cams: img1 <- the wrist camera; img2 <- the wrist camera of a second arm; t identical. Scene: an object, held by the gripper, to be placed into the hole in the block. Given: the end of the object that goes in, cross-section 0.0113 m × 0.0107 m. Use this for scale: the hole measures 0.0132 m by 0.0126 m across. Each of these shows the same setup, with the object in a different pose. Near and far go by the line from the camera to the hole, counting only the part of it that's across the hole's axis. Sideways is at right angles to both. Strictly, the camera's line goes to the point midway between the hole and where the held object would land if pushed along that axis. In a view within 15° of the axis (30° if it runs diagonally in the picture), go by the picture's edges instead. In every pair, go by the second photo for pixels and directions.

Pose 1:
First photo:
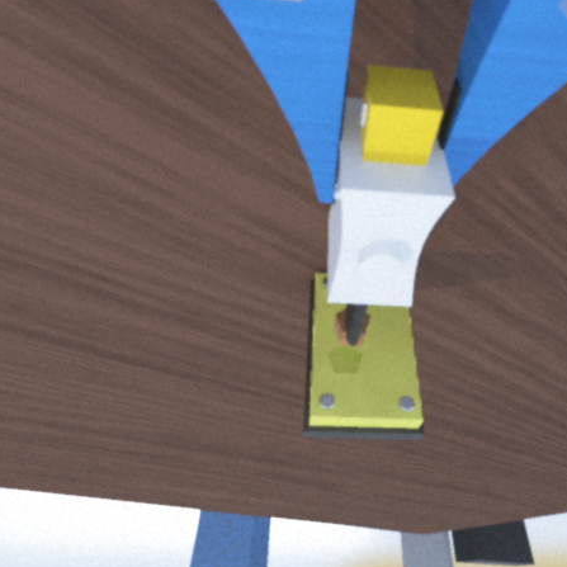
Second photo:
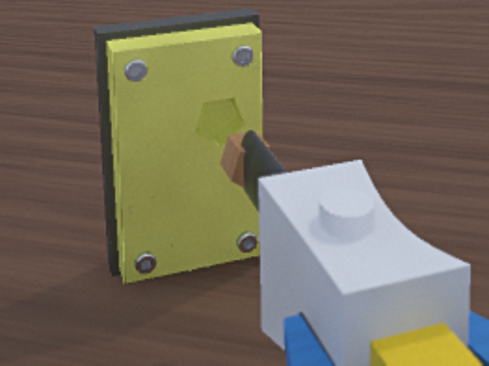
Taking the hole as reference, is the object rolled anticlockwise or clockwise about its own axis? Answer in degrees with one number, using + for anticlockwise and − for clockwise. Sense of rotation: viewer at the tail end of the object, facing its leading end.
0
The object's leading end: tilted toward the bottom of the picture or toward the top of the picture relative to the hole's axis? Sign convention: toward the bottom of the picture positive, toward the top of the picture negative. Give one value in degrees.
0
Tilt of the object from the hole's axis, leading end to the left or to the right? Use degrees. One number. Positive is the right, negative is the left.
0

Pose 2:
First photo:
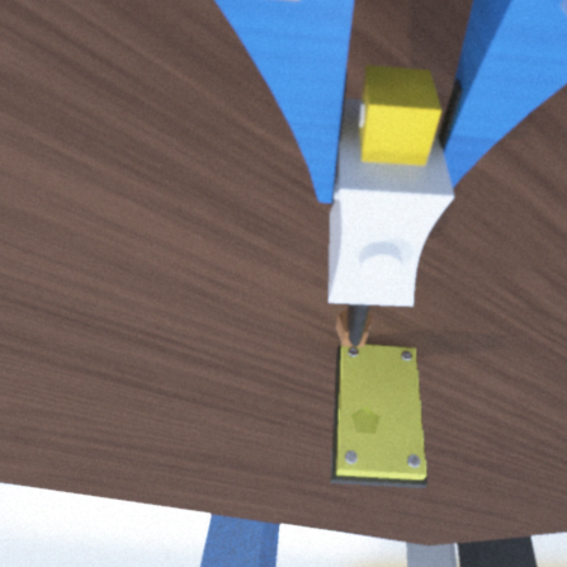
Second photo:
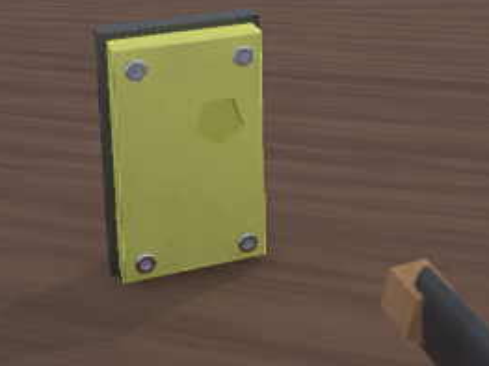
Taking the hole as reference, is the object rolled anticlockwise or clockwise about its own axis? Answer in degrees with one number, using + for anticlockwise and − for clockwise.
2
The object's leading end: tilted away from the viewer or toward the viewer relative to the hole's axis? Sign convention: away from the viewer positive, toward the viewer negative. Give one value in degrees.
0
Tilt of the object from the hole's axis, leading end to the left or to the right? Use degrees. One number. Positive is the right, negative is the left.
0
